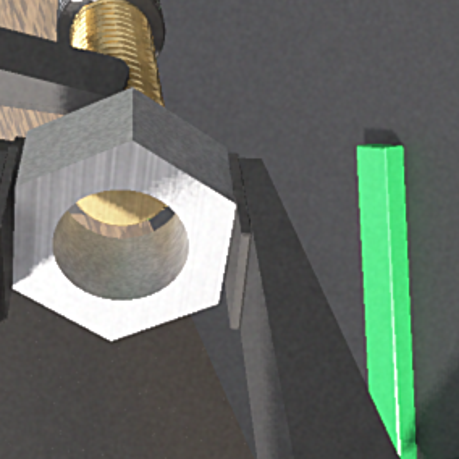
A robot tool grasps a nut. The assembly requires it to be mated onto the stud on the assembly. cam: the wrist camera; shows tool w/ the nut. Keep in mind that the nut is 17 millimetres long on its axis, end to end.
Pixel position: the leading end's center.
(122, 187)
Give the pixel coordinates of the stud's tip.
(123, 183)
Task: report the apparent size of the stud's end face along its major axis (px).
100 px
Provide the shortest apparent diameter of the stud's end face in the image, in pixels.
85 px
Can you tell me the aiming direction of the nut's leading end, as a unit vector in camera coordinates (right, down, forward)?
[0.00, -0.54, 0.84]
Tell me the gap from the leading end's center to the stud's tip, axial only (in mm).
12.0 mm
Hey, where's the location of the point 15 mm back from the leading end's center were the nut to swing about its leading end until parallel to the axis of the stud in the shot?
(126, 239)
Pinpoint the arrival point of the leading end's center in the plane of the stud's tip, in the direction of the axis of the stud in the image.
(119, 151)
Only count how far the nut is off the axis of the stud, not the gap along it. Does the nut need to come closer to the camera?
No.
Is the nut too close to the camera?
Yes.
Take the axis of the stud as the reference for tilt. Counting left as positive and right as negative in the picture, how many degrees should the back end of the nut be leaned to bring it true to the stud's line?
-3°
